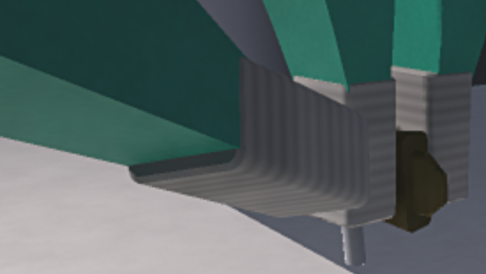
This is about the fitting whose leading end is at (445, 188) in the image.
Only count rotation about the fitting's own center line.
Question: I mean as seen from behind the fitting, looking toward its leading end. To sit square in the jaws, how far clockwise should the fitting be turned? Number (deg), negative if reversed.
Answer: -6

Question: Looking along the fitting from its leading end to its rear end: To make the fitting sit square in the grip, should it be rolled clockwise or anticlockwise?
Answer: Clockwise
